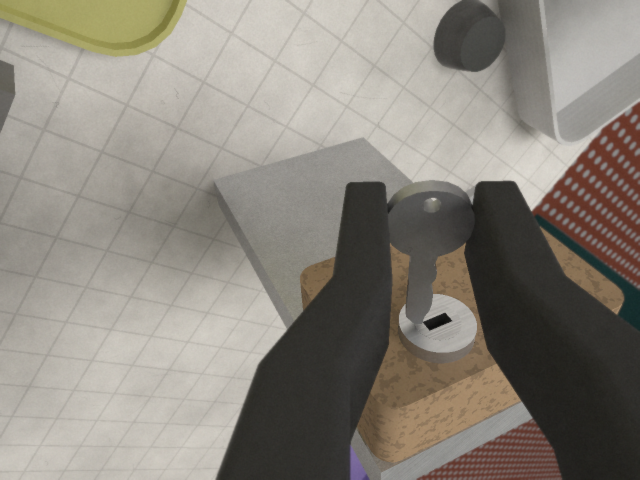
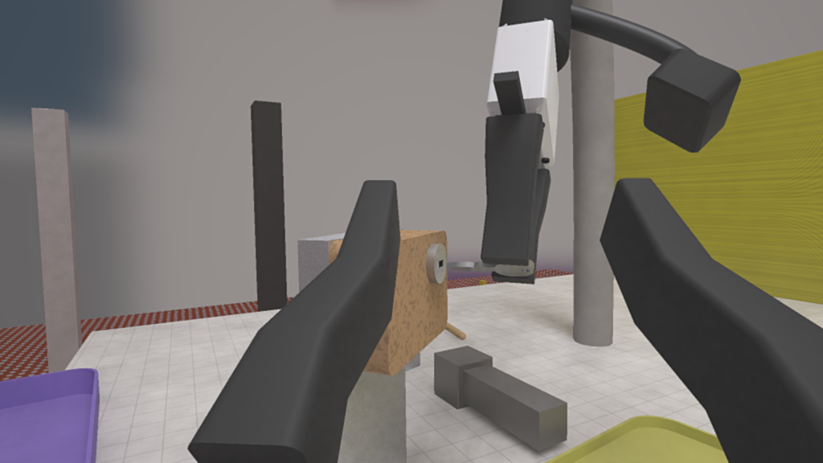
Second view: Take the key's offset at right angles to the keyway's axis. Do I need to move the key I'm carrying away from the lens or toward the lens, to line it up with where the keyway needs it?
I need to move it toward the lens.

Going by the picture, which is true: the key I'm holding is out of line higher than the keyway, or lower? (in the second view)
lower

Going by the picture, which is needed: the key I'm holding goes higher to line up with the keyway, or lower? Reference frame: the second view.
higher

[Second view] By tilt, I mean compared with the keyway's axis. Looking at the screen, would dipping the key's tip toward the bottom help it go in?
No

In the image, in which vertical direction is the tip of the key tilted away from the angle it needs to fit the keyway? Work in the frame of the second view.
Down
